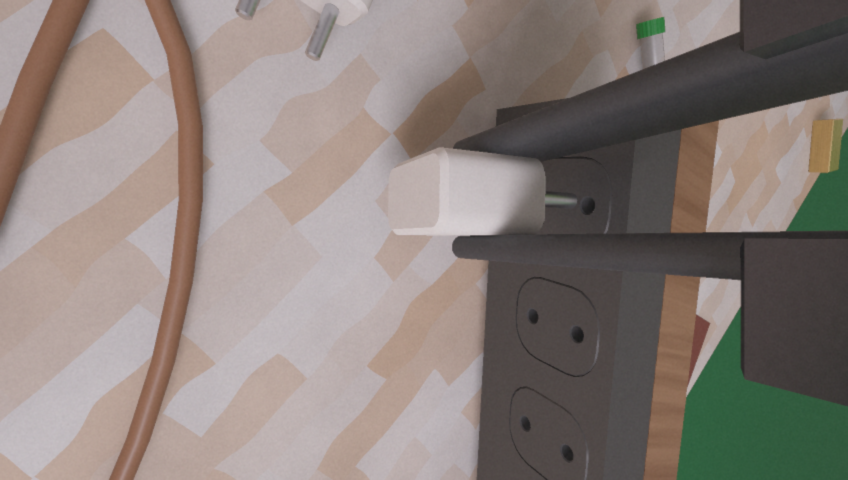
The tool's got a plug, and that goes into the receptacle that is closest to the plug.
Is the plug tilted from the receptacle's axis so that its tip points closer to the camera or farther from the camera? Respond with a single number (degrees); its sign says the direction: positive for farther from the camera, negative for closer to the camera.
-5
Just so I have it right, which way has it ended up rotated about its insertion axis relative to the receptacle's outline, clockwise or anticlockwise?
Anticlockwise
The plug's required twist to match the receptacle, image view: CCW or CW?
CW
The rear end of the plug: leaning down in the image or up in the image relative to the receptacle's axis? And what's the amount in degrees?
3° up
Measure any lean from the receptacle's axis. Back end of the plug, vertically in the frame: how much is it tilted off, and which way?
3°, up
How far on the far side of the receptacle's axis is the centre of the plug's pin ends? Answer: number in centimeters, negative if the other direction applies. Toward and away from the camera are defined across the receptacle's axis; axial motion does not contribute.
-0.09
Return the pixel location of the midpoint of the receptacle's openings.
(562,203)
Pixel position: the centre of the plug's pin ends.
(549,203)
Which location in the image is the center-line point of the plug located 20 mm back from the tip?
(494,200)
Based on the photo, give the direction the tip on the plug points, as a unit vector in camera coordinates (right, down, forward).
[0.89, 0.02, 0.45]
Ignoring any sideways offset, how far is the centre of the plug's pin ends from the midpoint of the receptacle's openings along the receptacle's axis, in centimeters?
0.65 cm
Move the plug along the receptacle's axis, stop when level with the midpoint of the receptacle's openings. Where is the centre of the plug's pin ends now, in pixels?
(564,203)
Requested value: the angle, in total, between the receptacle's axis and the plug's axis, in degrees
6
